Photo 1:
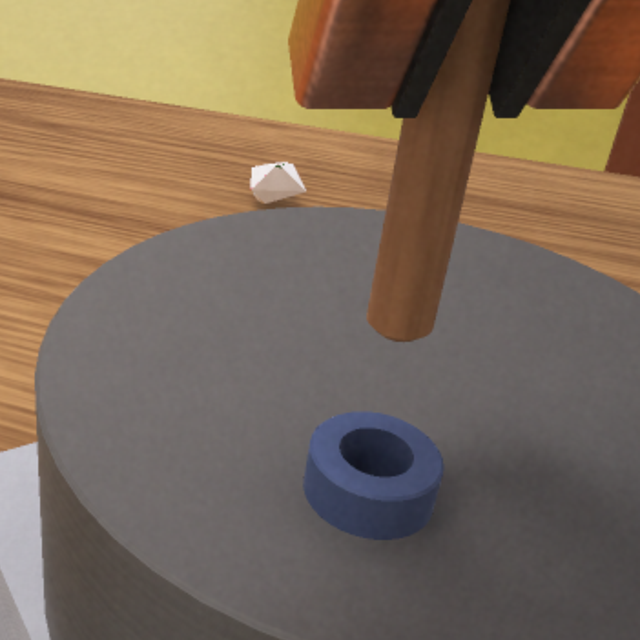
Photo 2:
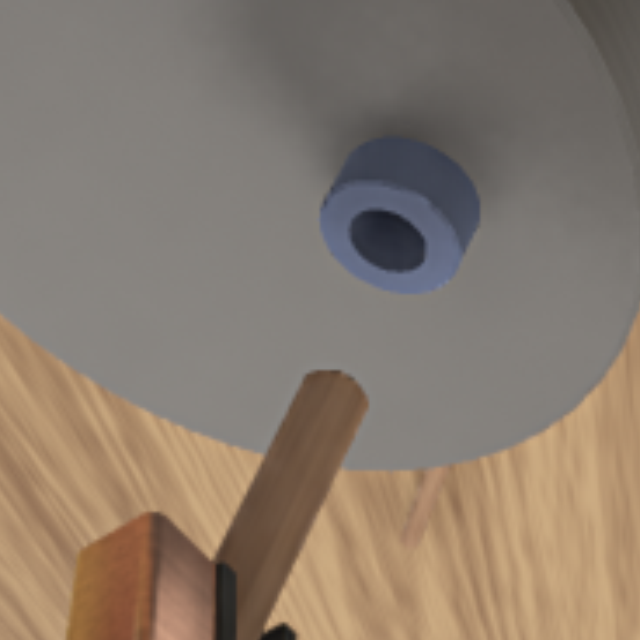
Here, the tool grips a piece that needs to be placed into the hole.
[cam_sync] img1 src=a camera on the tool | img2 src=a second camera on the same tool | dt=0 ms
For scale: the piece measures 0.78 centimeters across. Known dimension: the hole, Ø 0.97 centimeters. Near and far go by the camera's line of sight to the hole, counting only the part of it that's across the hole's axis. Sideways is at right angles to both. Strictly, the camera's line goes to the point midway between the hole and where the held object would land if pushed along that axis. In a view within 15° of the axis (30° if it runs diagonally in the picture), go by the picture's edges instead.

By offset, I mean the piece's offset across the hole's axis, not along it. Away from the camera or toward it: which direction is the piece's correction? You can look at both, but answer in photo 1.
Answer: Away from the camera.
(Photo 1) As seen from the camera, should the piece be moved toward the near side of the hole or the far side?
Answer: far
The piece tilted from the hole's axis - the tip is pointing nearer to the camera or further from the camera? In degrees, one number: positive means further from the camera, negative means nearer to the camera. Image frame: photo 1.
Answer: 0
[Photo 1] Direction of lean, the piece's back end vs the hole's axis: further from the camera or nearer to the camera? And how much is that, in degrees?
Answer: 0°
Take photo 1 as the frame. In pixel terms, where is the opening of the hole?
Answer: [376, 451]
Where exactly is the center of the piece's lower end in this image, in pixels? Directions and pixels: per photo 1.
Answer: [397, 329]
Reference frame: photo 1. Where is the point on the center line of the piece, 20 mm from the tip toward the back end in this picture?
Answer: [429, 179]
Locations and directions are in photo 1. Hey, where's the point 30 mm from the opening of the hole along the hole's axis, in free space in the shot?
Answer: [418, 261]
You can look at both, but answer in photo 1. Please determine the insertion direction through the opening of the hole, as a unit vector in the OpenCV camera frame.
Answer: [0.00, 0.83, 0.55]
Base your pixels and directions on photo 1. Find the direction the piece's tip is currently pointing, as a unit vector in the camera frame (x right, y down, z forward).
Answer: [0.01, 0.83, 0.55]
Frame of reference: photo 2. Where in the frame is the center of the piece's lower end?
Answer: [339, 385]
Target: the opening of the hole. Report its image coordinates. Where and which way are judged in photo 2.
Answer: [387, 241]
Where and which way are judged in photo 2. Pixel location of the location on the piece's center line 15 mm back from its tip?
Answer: [287, 492]
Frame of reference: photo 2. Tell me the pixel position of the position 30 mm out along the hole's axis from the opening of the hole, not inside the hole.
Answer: [288, 437]
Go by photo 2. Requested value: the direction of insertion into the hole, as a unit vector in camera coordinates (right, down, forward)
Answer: [0.39, -0.82, 0.42]
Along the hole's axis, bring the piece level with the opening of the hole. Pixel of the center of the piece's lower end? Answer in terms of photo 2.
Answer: [408, 246]
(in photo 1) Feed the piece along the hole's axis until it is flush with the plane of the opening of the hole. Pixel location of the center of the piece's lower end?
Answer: [369, 462]
